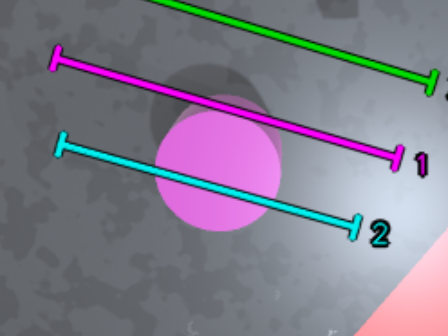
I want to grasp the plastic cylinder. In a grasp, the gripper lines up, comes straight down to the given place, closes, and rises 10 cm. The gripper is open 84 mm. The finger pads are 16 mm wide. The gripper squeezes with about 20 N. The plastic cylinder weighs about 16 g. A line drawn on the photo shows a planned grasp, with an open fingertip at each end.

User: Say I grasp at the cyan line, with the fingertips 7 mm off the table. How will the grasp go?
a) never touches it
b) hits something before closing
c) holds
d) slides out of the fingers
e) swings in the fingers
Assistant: c
